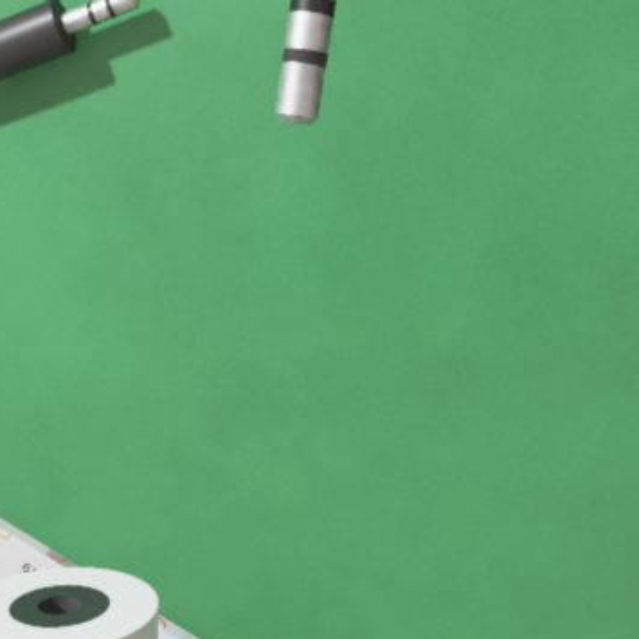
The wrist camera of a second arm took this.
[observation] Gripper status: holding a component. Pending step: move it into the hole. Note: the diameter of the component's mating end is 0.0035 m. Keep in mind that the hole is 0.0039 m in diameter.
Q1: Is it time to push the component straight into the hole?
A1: Not yet. Tilt the component's tail end 7.2° to the left and 4.4° away from the viewer, pivoting on its leading end. Move the component 20.7 mm to the left and 3.4 mm toward the viewer. Then push it straight in.
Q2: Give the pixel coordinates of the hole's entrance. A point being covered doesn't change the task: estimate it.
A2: (59, 605)
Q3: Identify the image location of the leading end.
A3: (295, 123)
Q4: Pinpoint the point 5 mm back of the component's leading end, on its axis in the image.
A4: (305, 54)
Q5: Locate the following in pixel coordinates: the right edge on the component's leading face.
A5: (310, 125)
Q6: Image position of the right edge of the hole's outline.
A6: (81, 604)
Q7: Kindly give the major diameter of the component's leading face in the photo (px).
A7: 30 px
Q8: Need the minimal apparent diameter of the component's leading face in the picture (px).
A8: 1 px
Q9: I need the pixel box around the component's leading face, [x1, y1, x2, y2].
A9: [280, 121, 310, 125]
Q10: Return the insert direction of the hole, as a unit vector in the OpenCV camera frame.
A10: [0.00, 0.96, 0.30]
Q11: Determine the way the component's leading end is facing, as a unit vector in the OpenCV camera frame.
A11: [-0.13, 0.93, 0.36]
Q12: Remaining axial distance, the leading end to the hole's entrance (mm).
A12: 40.4 mm
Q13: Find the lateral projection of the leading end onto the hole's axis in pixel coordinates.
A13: (29, 116)
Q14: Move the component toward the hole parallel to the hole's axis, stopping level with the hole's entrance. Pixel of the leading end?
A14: (284, 584)
